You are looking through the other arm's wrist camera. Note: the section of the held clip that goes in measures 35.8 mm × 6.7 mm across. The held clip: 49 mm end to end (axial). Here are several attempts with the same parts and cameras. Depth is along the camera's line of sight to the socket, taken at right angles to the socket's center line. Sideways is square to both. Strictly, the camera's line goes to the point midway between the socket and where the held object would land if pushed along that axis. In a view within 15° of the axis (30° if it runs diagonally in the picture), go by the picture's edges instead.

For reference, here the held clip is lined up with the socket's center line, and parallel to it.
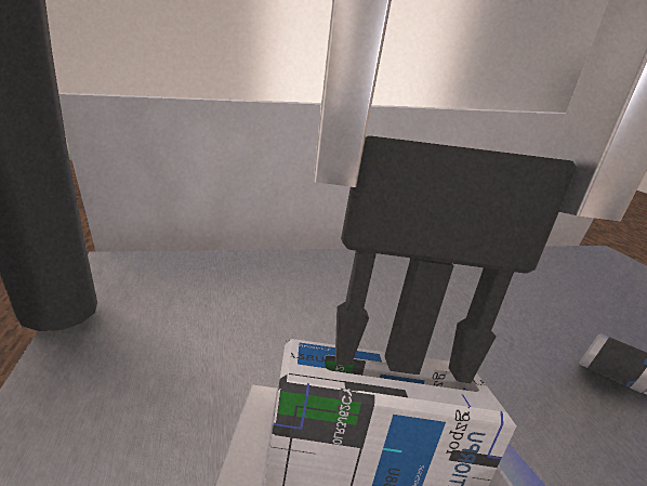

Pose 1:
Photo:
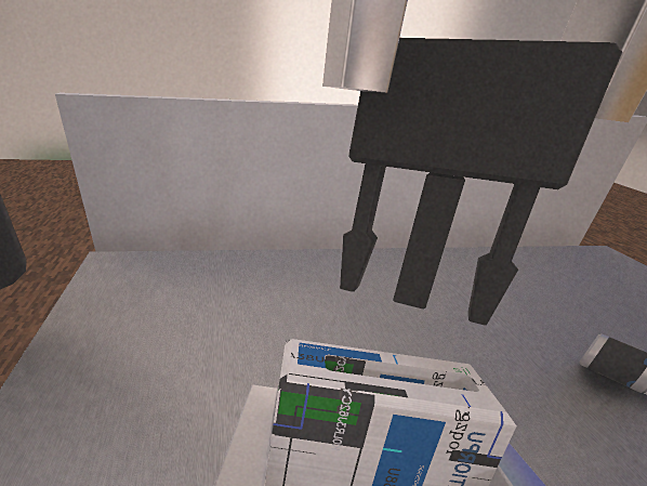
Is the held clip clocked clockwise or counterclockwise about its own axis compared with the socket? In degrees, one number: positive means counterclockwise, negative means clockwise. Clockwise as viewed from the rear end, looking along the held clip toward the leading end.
-19

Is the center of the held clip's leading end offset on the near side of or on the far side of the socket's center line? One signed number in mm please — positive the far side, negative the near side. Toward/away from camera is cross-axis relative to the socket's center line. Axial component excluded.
0.6

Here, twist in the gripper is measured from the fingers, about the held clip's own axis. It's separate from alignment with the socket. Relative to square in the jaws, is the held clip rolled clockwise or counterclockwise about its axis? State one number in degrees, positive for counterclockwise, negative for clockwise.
-30

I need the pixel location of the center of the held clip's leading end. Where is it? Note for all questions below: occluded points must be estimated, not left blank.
(409, 301)

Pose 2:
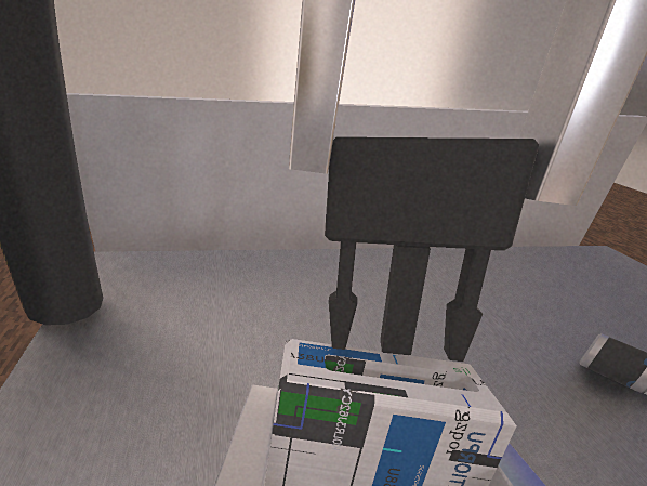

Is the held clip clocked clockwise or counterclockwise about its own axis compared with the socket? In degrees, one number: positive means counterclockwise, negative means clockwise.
-6

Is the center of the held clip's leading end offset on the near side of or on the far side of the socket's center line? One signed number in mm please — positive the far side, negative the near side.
5.7

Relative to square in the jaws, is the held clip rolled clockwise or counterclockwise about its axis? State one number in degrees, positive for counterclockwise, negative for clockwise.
-5

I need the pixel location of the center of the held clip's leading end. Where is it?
(394, 348)

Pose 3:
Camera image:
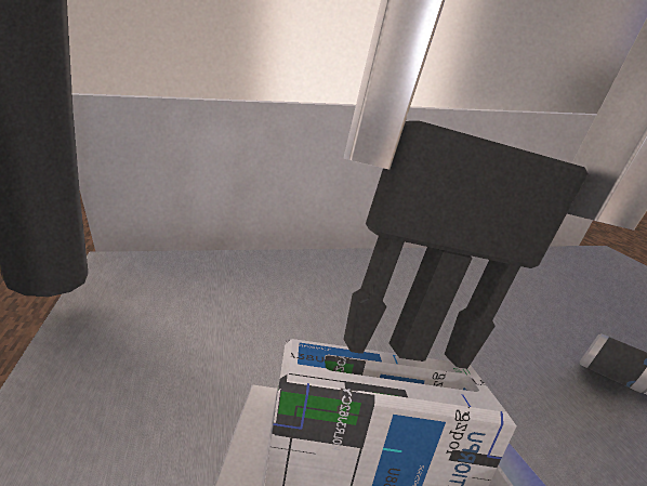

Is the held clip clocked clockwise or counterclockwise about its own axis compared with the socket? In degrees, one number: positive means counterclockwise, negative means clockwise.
11

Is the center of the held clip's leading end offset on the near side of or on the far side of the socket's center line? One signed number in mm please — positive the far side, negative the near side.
4.2

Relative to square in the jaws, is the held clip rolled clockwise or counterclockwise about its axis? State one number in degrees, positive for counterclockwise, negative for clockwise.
11

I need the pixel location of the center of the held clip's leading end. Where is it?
(405, 353)

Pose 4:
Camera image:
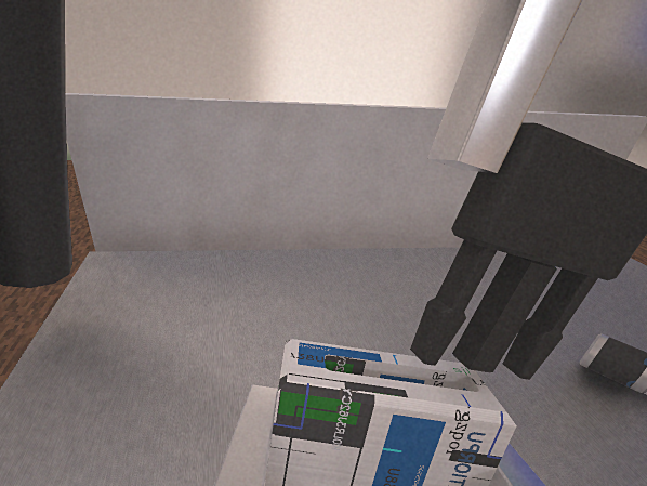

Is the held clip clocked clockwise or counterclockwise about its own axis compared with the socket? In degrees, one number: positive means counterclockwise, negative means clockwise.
16

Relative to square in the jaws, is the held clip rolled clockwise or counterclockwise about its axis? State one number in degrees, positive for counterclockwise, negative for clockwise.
13

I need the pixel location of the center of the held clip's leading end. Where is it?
(471, 364)

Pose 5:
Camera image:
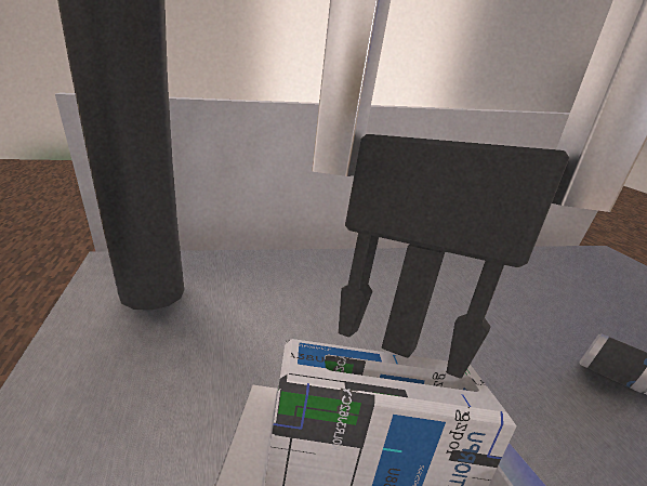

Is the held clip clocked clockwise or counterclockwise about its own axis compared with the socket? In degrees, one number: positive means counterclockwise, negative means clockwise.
-29

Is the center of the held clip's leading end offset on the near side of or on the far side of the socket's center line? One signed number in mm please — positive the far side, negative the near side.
6.4

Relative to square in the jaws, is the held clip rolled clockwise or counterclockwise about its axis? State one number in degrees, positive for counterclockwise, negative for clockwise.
-15

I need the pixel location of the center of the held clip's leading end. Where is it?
(398, 349)

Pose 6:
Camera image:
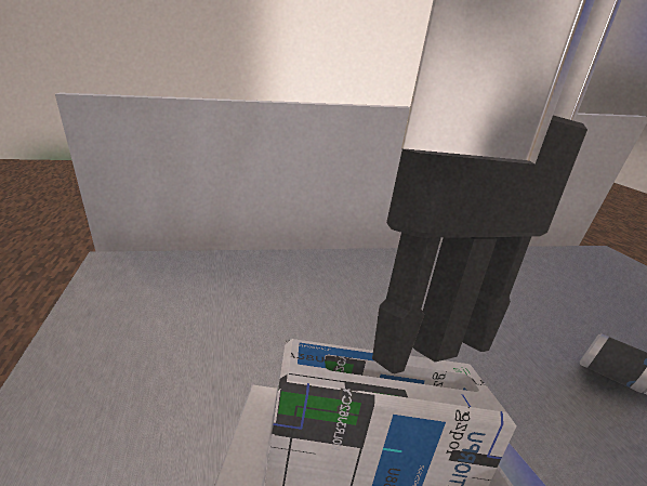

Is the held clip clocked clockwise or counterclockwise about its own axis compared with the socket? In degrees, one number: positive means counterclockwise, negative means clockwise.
33

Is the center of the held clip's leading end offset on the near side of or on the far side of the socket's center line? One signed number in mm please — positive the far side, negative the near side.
-1.8

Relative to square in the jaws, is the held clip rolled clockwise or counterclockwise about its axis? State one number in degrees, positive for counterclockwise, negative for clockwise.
-24

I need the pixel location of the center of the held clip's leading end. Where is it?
(434, 353)

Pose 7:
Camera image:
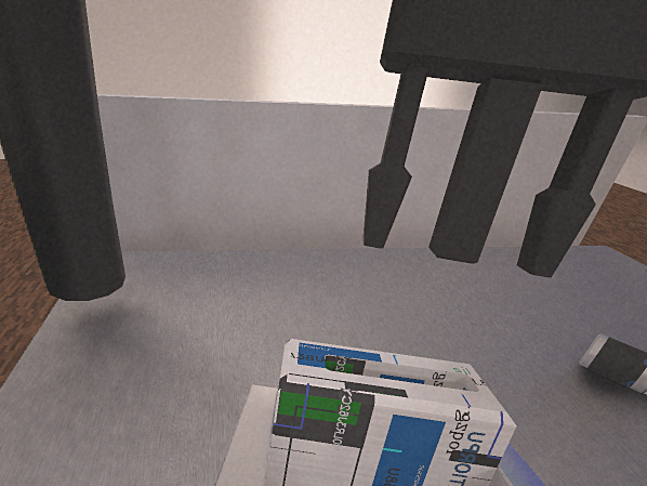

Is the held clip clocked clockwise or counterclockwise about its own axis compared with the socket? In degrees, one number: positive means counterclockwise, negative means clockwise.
-6

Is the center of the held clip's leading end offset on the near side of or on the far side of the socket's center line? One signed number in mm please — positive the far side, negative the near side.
-11.5

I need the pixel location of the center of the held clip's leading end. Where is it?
(451, 257)
